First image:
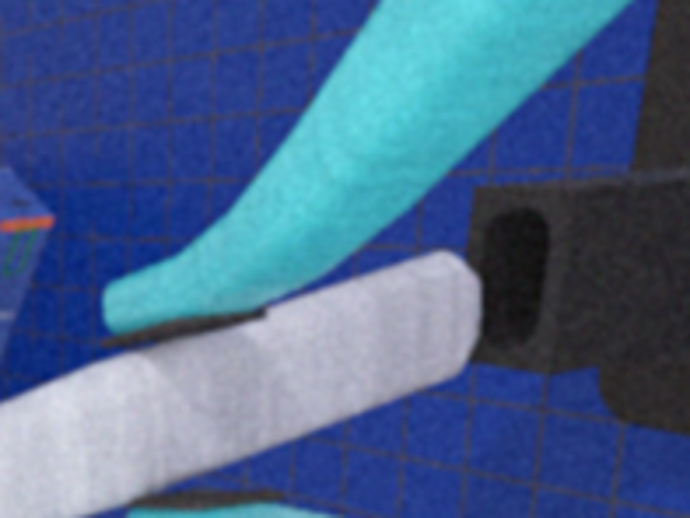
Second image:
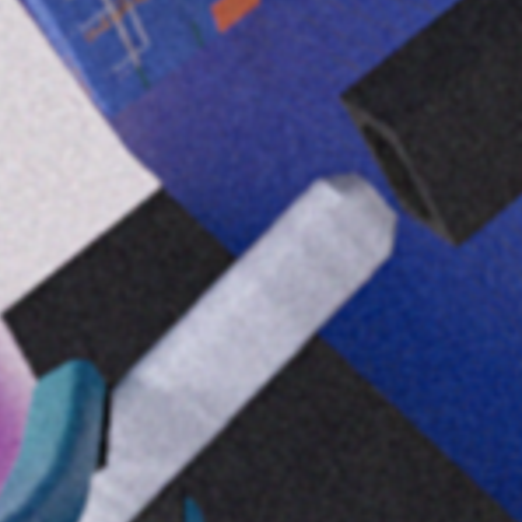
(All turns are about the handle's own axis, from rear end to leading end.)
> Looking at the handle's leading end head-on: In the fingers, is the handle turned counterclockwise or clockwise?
Counterclockwise
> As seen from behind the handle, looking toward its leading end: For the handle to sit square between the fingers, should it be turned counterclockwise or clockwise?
Counterclockwise
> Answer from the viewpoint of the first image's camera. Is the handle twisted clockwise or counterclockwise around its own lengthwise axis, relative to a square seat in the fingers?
Clockwise
